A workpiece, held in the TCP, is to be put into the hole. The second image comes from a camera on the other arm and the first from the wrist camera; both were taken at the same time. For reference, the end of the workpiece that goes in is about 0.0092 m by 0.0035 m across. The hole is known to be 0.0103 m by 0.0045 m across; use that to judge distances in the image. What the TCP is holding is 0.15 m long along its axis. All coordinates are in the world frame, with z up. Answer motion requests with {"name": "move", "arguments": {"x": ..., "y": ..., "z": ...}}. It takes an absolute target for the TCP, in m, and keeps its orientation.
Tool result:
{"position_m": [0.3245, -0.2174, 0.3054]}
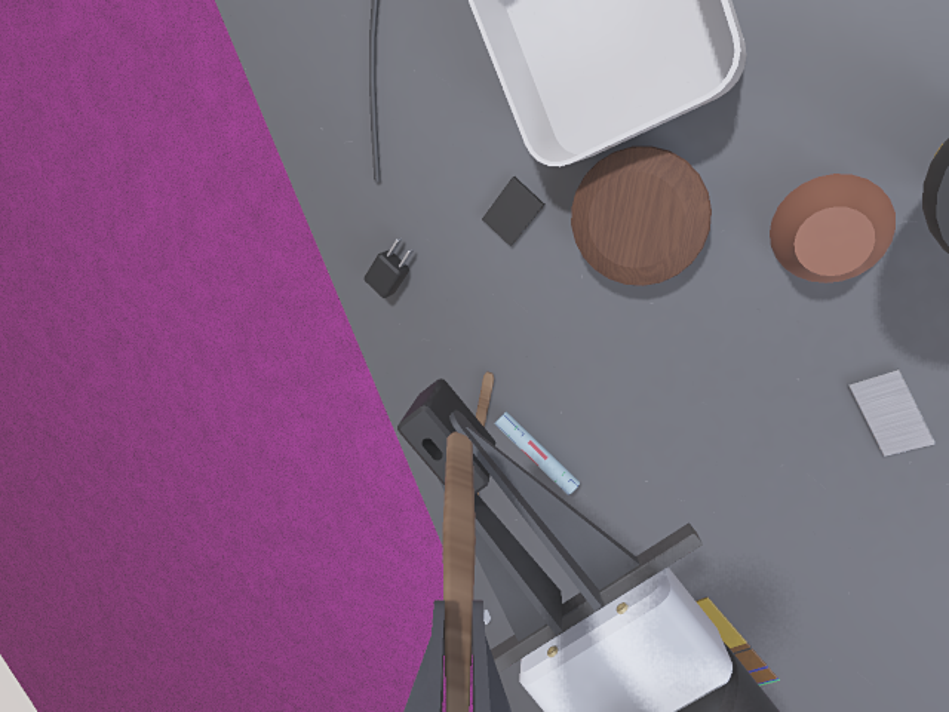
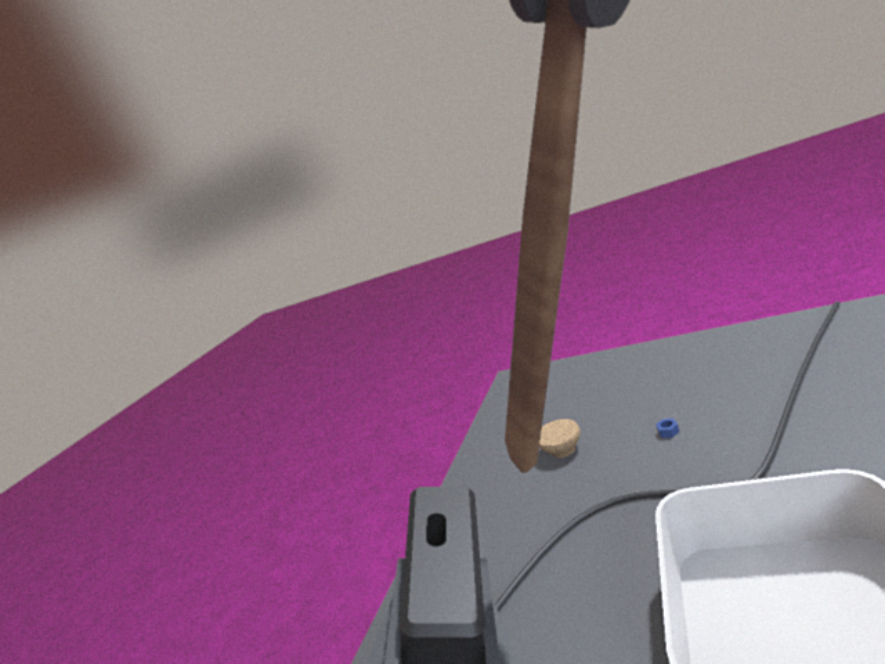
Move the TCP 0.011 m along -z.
{"name": "move", "arguments": {"x": 0.3245, "y": -0.2174, "z": 0.2944}}
